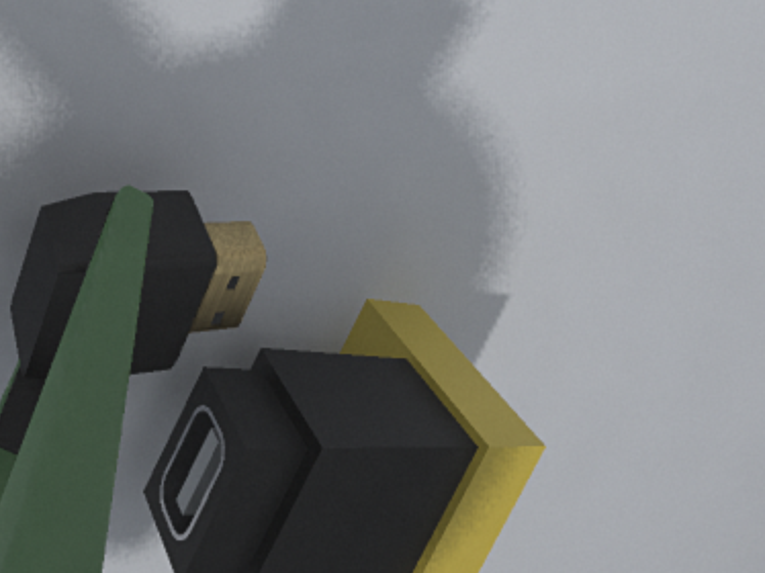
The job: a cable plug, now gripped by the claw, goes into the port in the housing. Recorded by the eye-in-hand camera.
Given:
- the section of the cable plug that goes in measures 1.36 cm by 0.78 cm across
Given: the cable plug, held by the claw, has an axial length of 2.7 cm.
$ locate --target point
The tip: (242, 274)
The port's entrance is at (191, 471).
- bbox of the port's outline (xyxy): [158, 401, 227, 545]
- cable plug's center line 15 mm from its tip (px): (132, 282)
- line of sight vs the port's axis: 57°
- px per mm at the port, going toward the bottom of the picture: 9.2
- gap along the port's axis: 1.5 mm
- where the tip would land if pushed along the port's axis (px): (252, 275)
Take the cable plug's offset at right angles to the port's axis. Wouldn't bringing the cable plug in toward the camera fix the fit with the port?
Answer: No
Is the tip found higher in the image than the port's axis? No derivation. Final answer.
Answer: yes
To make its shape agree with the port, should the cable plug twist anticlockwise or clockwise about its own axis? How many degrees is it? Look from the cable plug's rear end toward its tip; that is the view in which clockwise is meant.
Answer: 11° anticlockwise
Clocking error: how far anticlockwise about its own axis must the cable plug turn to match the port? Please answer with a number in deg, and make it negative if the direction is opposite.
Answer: 11
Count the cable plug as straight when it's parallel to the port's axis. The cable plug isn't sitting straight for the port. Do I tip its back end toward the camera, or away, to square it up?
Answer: Toward
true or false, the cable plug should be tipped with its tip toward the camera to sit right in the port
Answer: false
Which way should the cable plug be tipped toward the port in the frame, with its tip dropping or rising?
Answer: dropping
